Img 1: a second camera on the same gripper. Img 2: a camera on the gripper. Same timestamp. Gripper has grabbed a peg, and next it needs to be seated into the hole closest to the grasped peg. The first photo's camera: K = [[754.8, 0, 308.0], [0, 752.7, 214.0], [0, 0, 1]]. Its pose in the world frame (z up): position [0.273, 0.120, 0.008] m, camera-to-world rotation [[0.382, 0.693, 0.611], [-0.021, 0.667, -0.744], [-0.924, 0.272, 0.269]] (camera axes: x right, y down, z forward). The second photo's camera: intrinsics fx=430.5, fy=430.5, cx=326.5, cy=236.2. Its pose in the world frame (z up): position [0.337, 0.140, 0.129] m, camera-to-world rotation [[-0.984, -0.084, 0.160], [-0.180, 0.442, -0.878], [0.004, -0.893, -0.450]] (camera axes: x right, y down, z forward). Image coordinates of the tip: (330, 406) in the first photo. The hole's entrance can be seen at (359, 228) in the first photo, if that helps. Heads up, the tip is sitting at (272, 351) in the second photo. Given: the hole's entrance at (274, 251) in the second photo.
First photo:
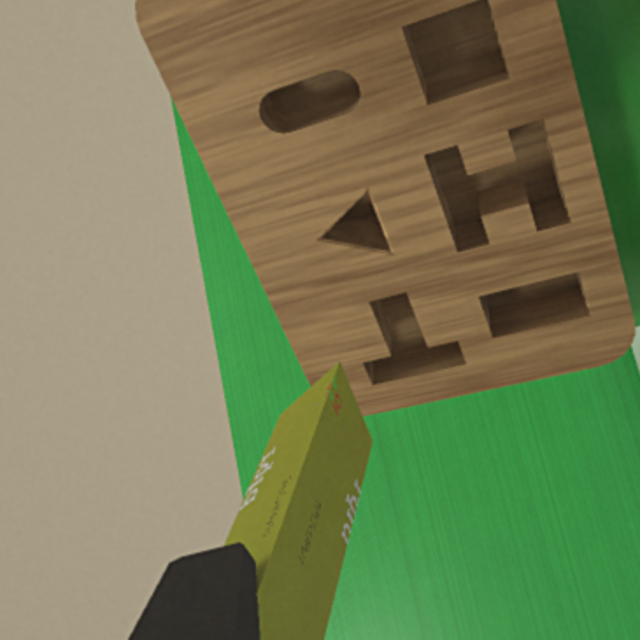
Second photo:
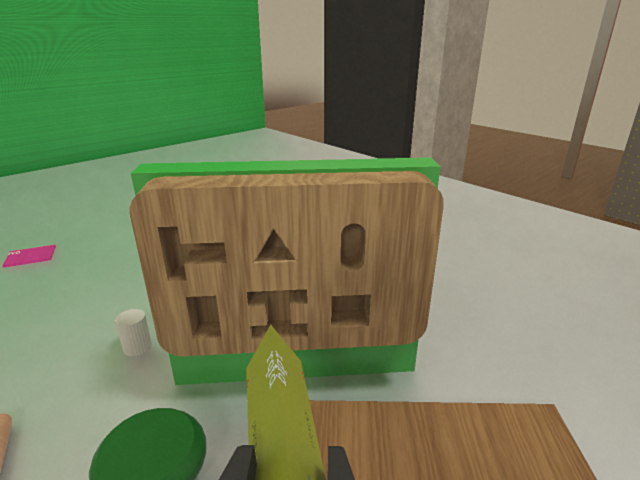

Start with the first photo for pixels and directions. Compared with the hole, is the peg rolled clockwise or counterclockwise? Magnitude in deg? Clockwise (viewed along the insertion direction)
Counterclockwise, 1°
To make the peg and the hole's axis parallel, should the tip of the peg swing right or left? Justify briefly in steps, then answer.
Tip at (330, 406)
30 mm back along its center line: (279, 556)
If it were straight, that would be at (307, 572)
The difference has a component of 30.5 px left
At about 8.1 px/mm, that's 30.5 / 8.1 = 3.8 mm
Its rear end leans asin(3.8 / 30) = 7° that way, so its tip points right
Answer: Left
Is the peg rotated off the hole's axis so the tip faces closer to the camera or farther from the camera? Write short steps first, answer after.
Tip at (330, 406)
30 mm back along its center line: (279, 556)
If it were straight, that would be at (307, 572)
The difference has a component of 9.0 px closer to the camera
At about 5.33 px/mm, that's 9.0 / 5.33 = 1.7 mm
Its rear end leans asin(1.7 / 30) = 3° that way, so its tip points farther from the camera
Answer: Farther
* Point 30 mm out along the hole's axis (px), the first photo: (350, 302)
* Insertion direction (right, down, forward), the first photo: [0.12, -0.46, 0.88]
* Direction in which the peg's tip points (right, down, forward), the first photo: [0.24, -0.39, 0.89]
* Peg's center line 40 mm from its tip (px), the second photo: (287, 474)
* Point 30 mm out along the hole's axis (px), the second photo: (272, 292)
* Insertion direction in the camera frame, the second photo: [-0.08, -0.45, 0.89]
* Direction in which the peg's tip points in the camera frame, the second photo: [-0.19, -0.36, 0.91]
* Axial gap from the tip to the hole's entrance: 60.4 mm
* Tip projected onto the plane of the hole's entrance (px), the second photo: (277, 249)
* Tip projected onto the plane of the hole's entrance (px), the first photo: (355, 225)
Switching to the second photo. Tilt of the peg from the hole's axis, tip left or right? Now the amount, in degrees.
Left, 6°
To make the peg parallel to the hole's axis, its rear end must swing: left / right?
Left
